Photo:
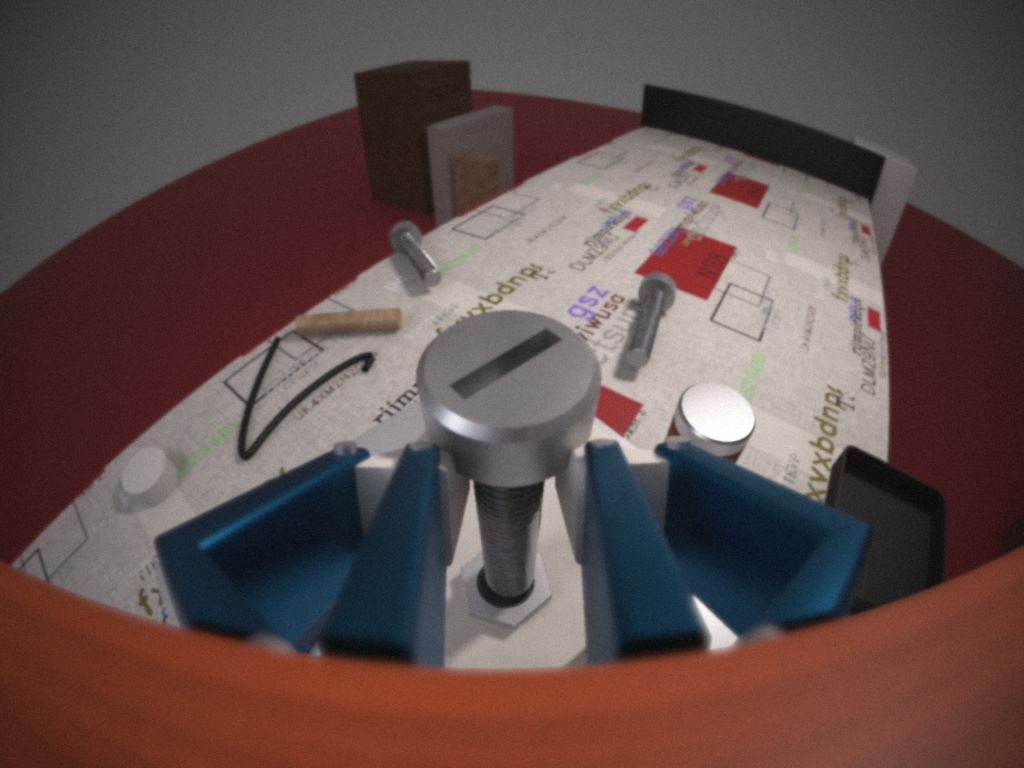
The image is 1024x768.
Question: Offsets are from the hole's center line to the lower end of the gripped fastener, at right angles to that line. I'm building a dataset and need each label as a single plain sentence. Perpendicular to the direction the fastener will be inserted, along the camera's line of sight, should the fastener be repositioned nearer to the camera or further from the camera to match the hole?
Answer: It should be repositioned nearer to the camera.
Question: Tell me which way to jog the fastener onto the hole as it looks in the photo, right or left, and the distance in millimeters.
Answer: Left, 1.8 millimeters
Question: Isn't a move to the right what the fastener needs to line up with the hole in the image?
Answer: No
